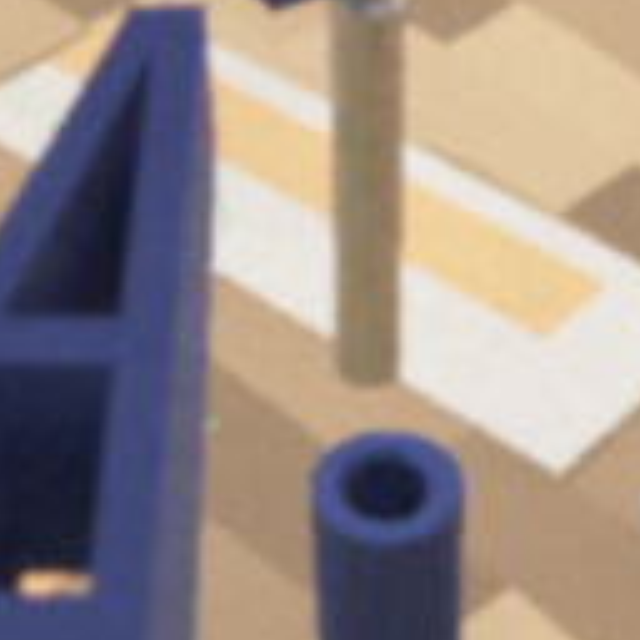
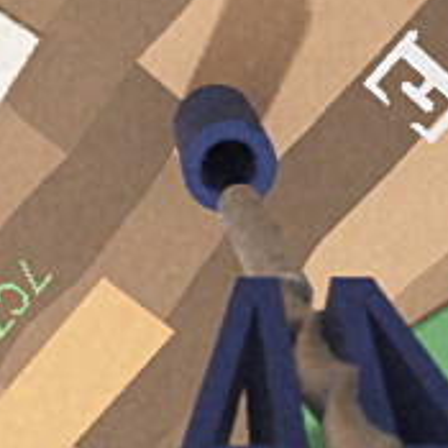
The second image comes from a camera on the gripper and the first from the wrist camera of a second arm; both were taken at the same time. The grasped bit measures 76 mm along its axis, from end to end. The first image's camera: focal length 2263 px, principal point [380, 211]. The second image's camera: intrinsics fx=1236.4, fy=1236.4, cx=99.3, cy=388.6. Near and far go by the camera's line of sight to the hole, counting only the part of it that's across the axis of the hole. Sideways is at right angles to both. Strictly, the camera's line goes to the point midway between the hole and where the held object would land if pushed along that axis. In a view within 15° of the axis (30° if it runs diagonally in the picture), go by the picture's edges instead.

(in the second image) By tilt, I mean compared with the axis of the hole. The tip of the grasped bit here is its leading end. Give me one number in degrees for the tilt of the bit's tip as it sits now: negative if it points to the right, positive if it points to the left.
+2°
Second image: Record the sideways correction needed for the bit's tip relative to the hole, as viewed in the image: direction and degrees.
Right, 2°
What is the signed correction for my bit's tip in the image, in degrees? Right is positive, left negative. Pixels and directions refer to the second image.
2°
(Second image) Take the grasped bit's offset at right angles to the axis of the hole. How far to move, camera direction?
1.2 mm toward the camera.
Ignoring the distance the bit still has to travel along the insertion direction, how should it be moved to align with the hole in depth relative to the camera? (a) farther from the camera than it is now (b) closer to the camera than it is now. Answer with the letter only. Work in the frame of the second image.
b
